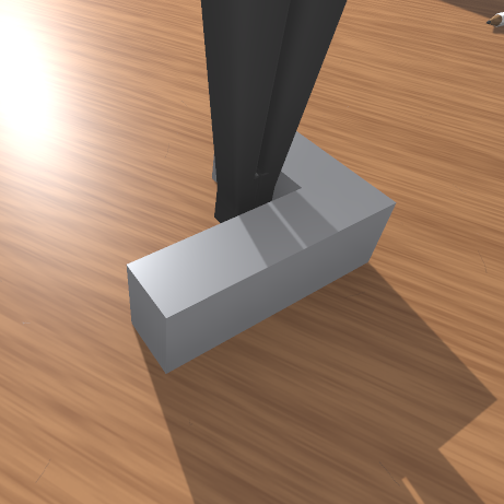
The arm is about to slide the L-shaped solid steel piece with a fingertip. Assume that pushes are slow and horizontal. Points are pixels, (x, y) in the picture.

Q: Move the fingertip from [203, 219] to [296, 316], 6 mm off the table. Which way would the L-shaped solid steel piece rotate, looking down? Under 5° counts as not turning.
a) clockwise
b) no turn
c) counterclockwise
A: c
